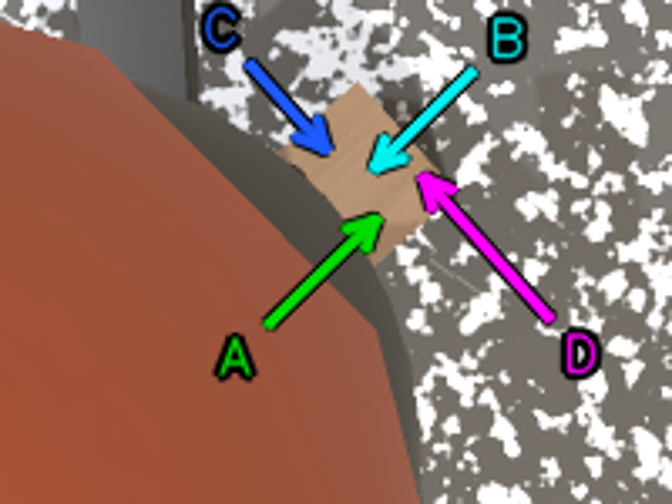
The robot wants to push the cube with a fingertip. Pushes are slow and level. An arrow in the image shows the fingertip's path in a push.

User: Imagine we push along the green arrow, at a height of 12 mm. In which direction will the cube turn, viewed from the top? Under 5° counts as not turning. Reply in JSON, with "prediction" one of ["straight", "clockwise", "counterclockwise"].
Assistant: {"prediction": "counterclockwise"}
